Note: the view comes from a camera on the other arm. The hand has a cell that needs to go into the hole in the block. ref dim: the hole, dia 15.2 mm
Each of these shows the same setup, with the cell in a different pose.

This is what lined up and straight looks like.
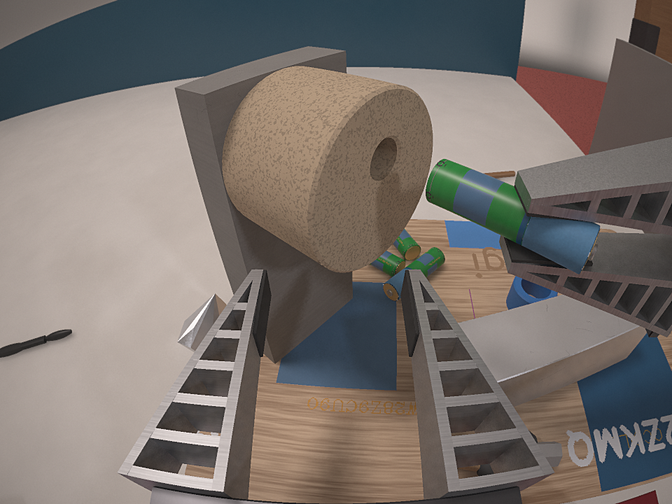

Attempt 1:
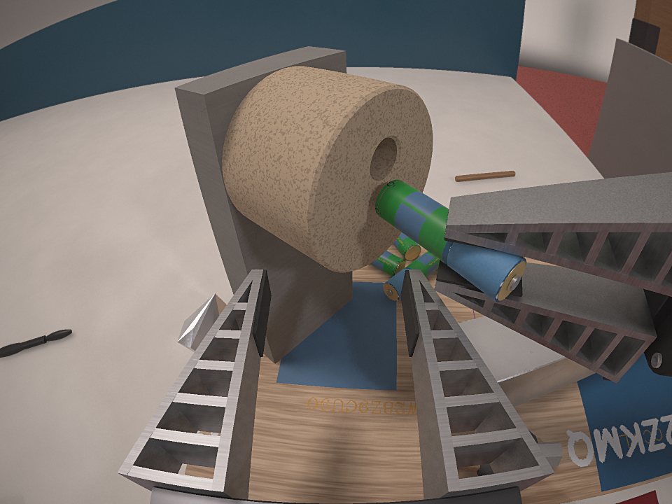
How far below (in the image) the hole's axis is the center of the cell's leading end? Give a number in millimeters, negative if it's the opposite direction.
11
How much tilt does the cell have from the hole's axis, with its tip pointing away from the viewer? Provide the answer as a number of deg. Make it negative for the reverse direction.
8.8
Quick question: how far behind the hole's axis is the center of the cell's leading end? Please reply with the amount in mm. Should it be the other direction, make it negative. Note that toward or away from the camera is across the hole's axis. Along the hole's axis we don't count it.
5
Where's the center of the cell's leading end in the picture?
(390, 198)
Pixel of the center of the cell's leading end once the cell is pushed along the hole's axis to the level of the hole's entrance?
(380, 194)

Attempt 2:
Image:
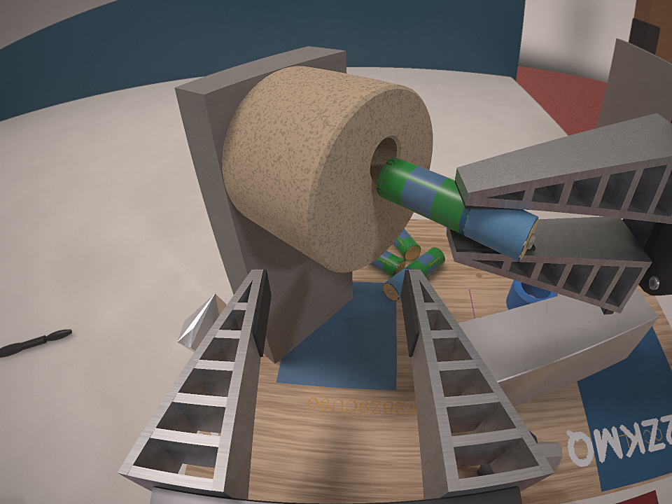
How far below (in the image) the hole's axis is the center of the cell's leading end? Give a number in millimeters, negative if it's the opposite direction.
5
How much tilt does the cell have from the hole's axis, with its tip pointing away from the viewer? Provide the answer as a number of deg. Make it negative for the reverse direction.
-2.3
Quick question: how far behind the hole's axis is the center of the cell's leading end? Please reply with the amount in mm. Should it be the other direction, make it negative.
2
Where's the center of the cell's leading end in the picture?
(388, 177)
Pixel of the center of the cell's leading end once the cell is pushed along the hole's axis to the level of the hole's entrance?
(384, 175)

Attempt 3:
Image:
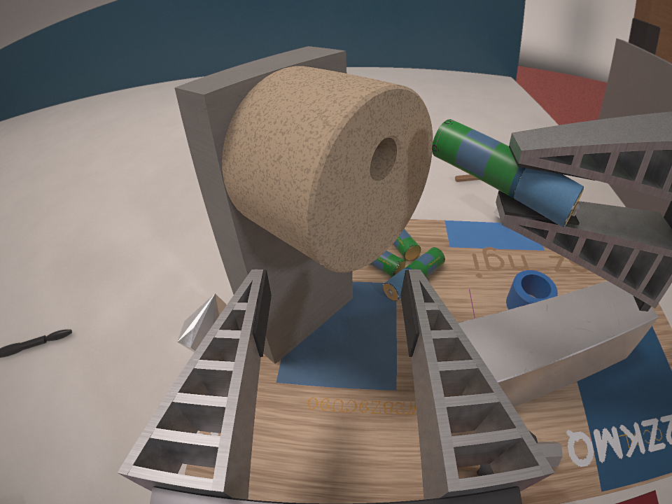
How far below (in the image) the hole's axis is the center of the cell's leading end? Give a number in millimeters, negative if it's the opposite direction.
-14
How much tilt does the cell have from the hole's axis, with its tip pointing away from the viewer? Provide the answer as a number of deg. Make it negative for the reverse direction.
-0.6
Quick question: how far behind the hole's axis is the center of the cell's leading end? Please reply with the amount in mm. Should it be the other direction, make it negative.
14
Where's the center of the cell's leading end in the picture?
(442, 137)
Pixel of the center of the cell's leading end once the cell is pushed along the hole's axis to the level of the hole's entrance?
(418, 129)

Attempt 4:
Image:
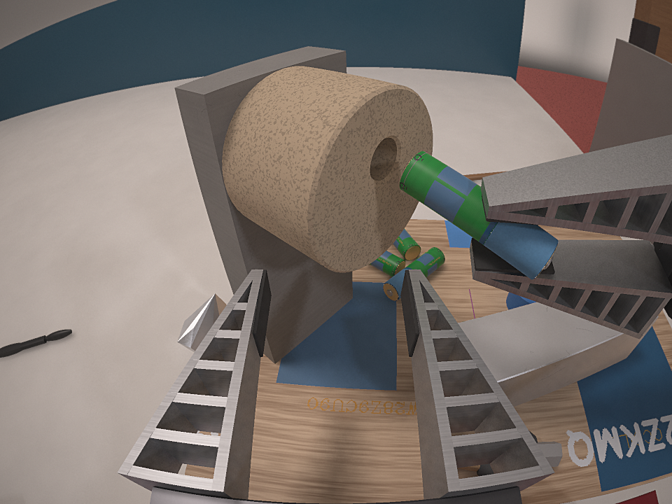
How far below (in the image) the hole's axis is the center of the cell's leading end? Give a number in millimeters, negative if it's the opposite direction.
0
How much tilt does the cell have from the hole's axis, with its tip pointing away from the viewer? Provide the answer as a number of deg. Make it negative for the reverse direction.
-10.2
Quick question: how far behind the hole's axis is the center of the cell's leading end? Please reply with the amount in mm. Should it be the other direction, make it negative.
0
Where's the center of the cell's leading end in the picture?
(411, 169)
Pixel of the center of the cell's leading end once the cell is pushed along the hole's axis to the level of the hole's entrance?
(386, 160)

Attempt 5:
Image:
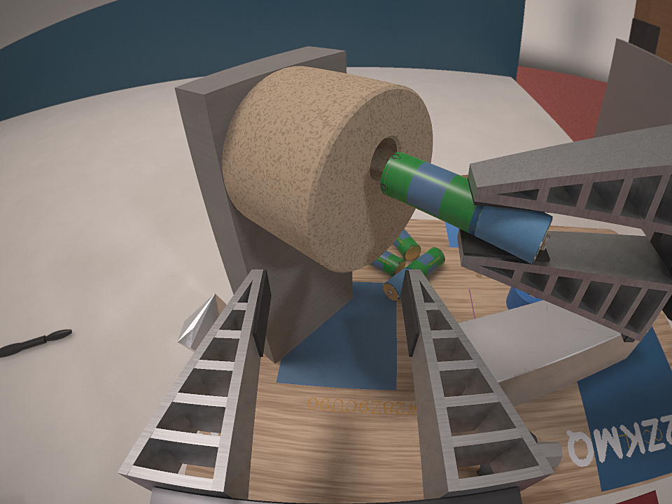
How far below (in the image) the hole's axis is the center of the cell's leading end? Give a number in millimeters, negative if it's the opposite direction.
3
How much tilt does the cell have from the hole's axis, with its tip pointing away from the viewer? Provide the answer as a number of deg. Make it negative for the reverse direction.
-4.7
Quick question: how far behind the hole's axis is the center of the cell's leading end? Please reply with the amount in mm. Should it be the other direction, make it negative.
-4
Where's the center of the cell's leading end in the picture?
(392, 173)
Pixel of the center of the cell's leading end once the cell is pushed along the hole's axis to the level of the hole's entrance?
(376, 166)

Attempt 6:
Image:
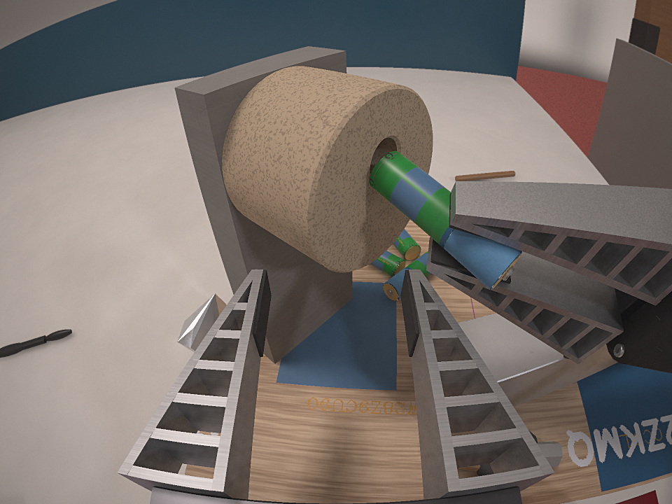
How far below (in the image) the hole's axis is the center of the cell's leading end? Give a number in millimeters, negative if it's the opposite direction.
3
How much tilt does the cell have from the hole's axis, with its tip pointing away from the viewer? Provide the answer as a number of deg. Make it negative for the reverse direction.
-3.3
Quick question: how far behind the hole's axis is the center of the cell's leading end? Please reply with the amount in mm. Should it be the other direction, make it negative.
-2
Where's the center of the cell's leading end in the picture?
(384, 169)
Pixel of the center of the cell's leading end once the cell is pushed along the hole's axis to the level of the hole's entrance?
(379, 167)

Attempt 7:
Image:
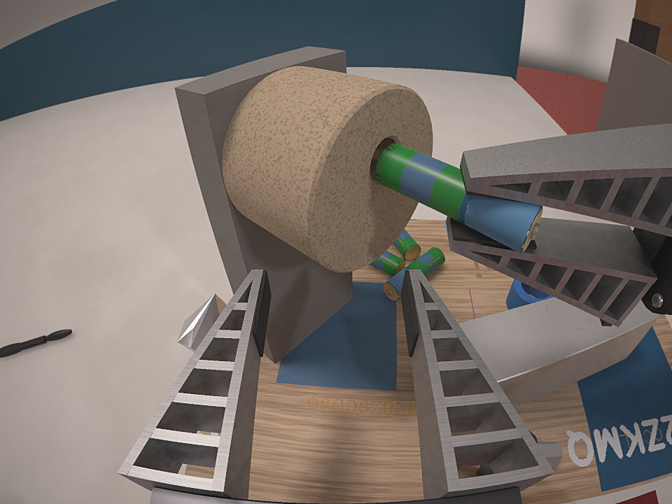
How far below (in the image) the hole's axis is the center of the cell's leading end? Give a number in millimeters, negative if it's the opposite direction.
1
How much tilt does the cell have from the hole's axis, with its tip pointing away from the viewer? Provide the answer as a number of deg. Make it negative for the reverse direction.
-0.9
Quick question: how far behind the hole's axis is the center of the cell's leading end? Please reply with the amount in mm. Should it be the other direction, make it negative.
-2
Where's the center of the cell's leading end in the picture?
(388, 163)
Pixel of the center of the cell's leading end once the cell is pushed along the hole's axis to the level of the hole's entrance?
(382, 161)
